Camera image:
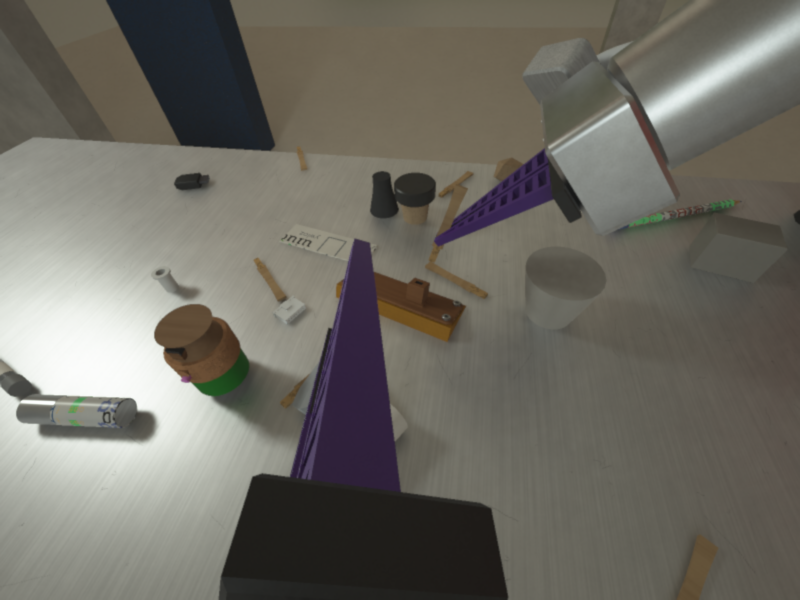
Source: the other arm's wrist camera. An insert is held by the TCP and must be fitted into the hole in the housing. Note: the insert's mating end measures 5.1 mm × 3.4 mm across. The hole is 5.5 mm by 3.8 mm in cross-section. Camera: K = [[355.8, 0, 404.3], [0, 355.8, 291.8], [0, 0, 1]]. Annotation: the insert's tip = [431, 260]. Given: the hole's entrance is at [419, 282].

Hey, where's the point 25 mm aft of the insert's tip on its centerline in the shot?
[442, 233]
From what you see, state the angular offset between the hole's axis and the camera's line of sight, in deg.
60.7
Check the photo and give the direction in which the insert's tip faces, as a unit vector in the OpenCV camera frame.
[-0.26, 0.69, 0.67]
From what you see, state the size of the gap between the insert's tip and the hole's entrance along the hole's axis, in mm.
20.9
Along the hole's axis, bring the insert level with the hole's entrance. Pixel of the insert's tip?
[427, 284]
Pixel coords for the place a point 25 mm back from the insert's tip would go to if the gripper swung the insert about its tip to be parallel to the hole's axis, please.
[437, 228]
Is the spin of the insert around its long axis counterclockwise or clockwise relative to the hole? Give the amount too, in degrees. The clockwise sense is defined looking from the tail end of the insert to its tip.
Unclear from this view: somewhere between 37.0 degrees clockwise and 31.0 degrees counterclockwise. A closer look or another angle would help.
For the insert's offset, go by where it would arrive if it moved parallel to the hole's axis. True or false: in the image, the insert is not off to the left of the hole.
True
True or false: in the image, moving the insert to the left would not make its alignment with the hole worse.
True
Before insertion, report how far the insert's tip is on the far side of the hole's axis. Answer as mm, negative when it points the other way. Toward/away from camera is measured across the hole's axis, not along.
-1.0
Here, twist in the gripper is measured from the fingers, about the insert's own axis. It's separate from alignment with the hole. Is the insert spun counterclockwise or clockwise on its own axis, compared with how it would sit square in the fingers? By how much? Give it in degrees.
Hard to tell from this view: probably between 58.0 degrees clockwise and 9.0 degrees counterclockwise. A closer look or another angle would help.
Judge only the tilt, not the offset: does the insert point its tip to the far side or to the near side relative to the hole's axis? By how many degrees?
11.4 degrees to the far side
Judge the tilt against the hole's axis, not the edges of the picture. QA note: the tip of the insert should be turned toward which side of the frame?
Right
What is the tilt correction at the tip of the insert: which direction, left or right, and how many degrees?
Right, 9.7°
